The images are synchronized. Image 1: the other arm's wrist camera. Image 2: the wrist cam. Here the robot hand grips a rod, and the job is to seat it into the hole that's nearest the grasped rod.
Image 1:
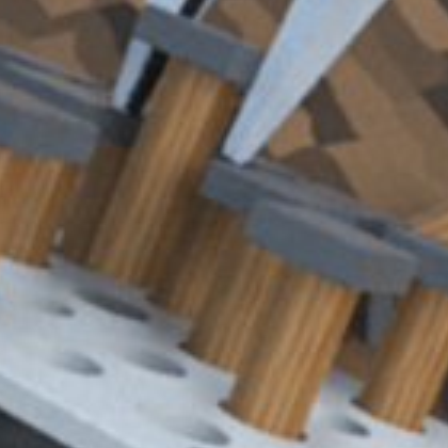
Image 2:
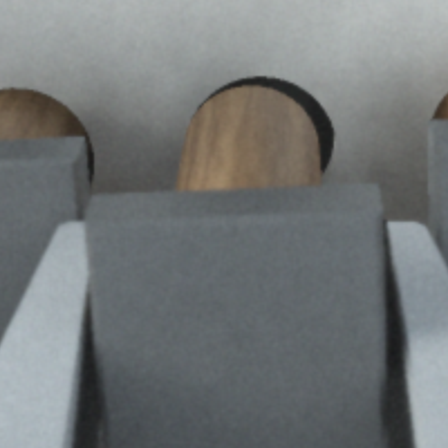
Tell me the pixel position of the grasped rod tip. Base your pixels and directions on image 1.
[122, 276]

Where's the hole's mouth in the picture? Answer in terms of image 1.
[112, 305]

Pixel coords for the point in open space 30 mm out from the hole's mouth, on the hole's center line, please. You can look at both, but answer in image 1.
[168, 158]

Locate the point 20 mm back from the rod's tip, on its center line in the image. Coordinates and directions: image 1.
[161, 178]

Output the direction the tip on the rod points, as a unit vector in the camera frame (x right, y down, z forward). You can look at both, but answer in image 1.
[-0.39, 0.91, 0.15]

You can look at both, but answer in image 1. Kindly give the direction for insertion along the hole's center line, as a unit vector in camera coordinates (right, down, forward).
[-0.38, 0.91, 0.15]

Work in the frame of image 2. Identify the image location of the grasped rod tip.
[251, 152]

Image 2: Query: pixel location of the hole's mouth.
[260, 150]

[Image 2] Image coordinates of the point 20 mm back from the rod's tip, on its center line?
[247, 219]

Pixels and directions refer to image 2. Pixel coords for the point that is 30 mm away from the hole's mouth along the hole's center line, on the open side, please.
[261, 251]

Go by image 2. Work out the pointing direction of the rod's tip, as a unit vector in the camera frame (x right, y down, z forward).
[0.03, -0.37, 0.93]

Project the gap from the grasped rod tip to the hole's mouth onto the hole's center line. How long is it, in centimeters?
0.63 cm

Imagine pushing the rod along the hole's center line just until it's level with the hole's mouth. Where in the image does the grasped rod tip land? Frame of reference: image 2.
[251, 134]

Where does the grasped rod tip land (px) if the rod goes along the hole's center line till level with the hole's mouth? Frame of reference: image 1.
[110, 306]

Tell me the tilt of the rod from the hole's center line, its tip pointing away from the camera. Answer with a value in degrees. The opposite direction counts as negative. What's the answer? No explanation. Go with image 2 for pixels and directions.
0

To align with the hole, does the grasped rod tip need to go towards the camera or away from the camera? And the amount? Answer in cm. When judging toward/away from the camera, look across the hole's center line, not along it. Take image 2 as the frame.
0.18 cm away

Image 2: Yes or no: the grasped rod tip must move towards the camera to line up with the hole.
No

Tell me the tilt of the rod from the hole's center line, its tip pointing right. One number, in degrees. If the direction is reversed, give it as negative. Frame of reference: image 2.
1

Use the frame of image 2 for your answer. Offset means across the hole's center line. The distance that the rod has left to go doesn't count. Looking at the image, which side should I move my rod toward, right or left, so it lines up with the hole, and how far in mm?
Right, 1.0 mm

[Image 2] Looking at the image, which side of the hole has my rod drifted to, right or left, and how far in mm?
Left, 1.0 mm

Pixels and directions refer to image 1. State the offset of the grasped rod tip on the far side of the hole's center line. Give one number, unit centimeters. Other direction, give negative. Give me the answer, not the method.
-0.20

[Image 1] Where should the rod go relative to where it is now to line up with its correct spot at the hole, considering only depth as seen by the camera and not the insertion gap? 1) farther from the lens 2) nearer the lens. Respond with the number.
1
